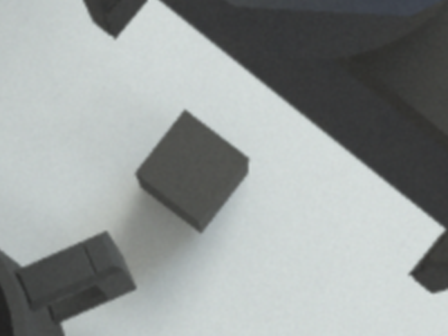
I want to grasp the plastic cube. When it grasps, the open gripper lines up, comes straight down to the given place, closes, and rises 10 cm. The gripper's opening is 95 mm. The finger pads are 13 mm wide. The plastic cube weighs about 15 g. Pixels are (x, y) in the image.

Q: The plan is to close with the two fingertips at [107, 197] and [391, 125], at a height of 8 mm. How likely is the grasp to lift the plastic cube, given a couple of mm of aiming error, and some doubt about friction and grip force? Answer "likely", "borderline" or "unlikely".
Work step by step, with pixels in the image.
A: Way in: clear.
The fingers overlap it by 17 mm from their tips.
Width at the pads: 34 mm
Once gripped, the pads press on it head-on.
Weight: about 15 g
Center of mass: [193, 173], 0 mm horizontally from the middle of where it's gripped
The pads can hold that.
Answer: likely
